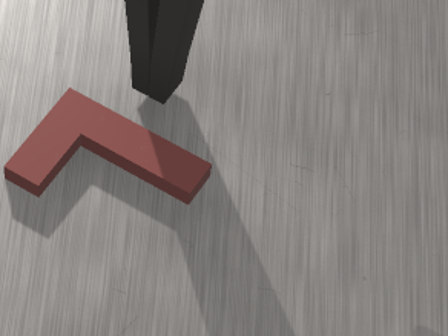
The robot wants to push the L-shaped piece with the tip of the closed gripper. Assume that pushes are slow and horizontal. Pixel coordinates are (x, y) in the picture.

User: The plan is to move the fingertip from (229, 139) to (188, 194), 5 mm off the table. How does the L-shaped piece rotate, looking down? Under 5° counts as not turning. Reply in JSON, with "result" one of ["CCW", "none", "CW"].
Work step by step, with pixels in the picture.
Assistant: In the picture, it goes mostly down.
The center of mass is at (101, 148).
The push's line passes right of the center of mass.
Pushing down, right of the center of mass, turns it clockwise.
Answer: {"result": "CW"}
